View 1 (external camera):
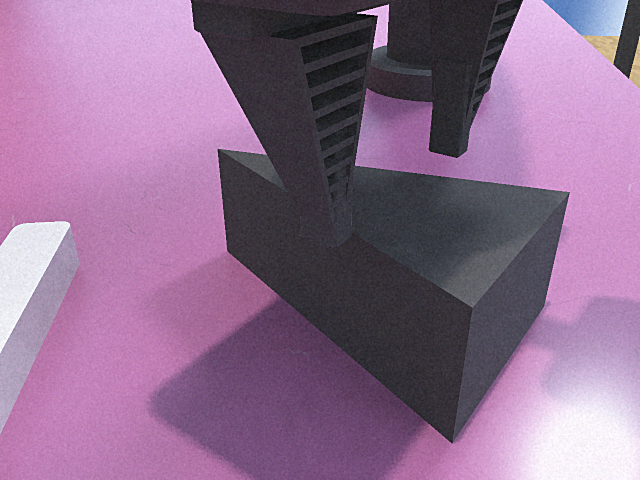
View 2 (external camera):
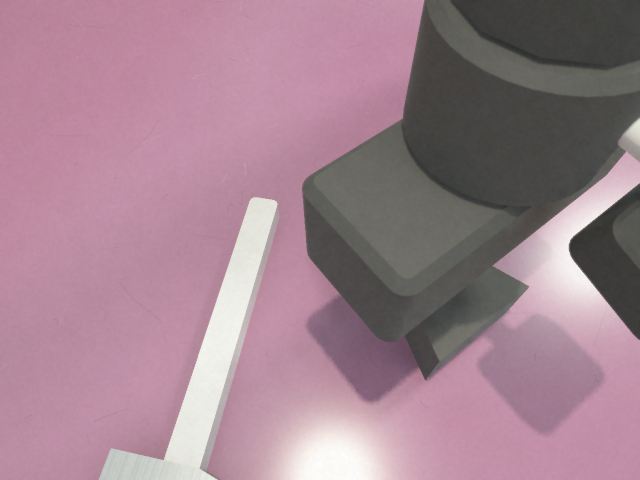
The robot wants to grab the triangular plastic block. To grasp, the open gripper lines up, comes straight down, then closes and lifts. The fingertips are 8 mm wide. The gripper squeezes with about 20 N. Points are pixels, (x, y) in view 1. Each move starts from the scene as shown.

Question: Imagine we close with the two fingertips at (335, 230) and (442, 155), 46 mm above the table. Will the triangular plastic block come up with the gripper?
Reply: No

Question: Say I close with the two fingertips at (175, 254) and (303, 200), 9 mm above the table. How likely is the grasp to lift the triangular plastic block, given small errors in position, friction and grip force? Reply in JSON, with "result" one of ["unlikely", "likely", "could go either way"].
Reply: {"result": "could go either way"}
